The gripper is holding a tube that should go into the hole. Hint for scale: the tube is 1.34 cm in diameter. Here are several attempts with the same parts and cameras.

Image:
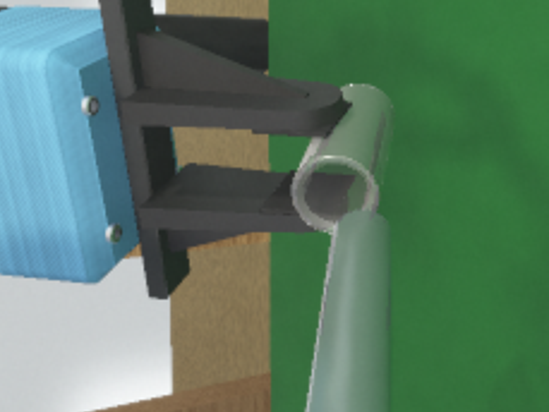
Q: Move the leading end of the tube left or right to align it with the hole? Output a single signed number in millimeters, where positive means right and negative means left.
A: -8.1
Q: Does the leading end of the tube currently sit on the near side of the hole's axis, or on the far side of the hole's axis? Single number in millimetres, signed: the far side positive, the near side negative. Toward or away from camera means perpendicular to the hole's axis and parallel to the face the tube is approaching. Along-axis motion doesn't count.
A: 5.4
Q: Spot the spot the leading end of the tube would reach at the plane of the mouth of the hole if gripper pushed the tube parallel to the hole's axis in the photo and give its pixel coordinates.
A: x=364, y=225
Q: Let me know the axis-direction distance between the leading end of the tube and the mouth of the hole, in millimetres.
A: 3.8 mm

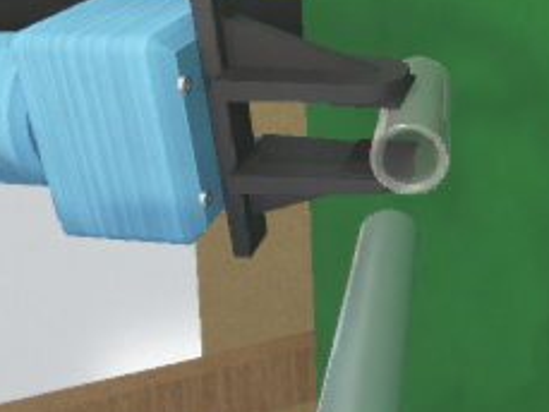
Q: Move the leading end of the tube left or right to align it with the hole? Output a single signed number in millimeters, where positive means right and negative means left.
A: 2.1
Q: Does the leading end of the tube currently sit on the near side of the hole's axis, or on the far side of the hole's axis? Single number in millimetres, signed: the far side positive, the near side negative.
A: 6.1
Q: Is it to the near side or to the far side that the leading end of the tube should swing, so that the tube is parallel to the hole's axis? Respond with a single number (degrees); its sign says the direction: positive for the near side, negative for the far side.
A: 3
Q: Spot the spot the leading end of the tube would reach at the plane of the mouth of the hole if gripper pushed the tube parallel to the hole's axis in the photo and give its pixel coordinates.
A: x=398, y=180
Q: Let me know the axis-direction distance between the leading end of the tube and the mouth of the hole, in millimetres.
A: 24.1 mm

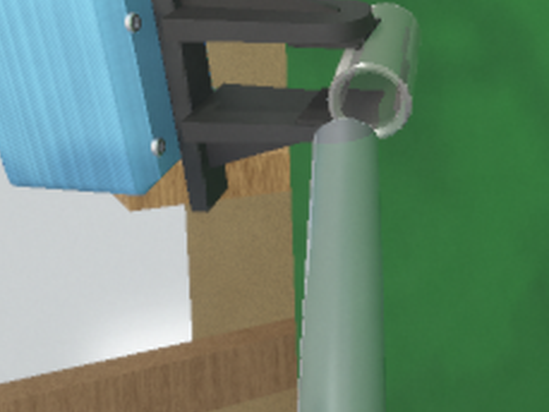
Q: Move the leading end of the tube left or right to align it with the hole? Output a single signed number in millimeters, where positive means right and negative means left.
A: 2.8
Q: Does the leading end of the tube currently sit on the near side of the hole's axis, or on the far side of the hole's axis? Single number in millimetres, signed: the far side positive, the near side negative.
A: -2.2
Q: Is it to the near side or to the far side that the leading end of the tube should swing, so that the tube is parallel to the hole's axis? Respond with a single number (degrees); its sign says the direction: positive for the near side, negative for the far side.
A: -16
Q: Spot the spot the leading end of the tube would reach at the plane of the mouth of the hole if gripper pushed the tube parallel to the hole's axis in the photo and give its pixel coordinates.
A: x=360, y=92
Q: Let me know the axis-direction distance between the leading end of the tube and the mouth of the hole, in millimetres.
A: 24.5 mm

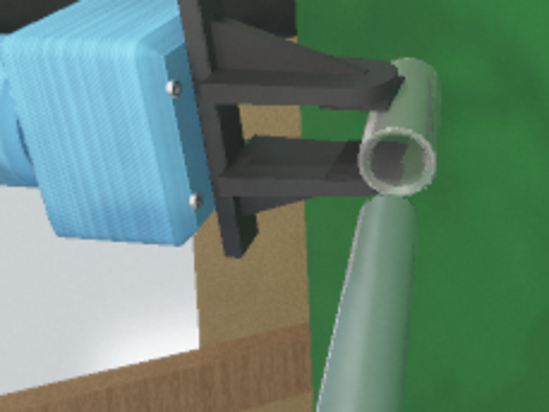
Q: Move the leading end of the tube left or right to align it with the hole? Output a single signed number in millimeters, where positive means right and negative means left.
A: 0.0
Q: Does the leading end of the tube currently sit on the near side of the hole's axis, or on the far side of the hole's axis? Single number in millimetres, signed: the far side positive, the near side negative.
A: 0.0
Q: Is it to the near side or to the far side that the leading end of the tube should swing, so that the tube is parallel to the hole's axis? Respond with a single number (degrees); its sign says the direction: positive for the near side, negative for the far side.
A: 0
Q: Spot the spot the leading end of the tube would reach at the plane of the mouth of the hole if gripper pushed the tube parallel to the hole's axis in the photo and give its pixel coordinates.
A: x=397, y=163
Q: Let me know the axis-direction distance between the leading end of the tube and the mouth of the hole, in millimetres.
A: 24.9 mm

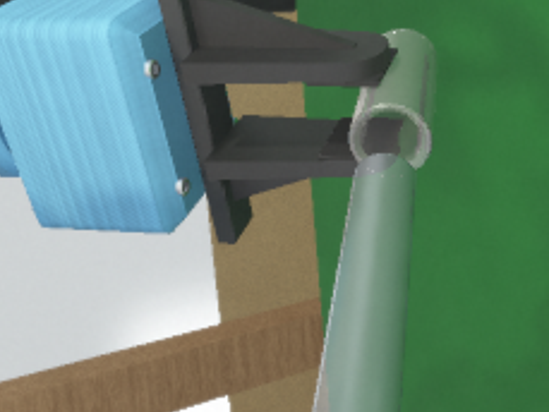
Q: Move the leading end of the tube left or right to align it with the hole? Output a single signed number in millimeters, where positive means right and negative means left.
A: -0.2
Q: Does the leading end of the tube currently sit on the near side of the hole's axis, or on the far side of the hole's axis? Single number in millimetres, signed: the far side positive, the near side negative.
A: -2.3
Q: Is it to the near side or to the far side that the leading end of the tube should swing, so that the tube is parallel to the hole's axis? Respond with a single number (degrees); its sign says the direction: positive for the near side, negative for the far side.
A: -7
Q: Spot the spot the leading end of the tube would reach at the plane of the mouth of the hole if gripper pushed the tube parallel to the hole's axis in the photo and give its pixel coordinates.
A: x=392, y=133
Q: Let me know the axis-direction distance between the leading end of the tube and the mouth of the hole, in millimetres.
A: 18.5 mm

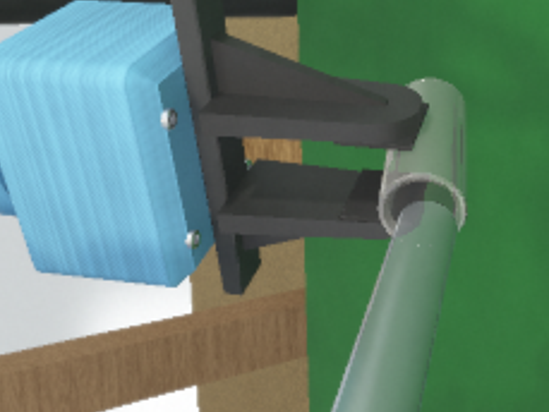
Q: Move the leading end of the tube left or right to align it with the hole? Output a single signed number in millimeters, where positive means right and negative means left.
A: -1.4
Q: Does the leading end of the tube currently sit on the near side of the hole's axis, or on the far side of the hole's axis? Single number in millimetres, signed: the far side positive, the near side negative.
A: 2.1
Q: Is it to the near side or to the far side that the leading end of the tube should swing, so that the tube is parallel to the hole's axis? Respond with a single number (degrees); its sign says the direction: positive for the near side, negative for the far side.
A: 4
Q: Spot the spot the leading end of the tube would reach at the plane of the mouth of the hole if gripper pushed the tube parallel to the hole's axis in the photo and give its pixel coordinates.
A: x=428, y=220
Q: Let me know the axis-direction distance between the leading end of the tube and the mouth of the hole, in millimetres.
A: 1.7 mm

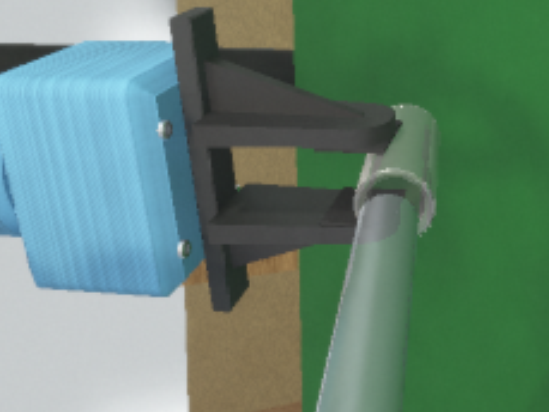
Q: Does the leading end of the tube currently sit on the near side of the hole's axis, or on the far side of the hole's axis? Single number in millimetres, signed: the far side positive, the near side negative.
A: -4.6
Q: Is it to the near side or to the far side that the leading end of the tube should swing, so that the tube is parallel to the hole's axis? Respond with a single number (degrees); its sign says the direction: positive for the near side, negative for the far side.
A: -6
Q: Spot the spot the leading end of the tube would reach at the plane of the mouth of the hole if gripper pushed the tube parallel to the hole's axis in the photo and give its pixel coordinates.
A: x=394, y=189
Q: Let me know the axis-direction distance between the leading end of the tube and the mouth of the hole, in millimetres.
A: 14.5 mm
